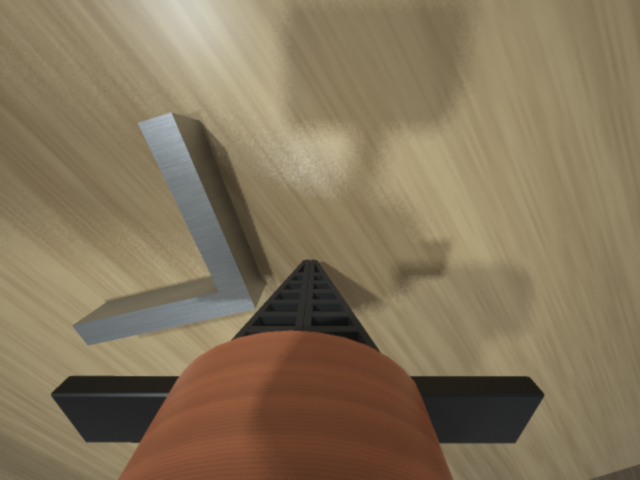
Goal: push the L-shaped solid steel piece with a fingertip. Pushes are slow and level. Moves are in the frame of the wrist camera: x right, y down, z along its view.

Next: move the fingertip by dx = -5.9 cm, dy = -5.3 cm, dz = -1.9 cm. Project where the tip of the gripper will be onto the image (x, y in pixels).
[201, 176]

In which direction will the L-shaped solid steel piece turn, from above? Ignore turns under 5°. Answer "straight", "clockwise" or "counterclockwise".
counterclockwise
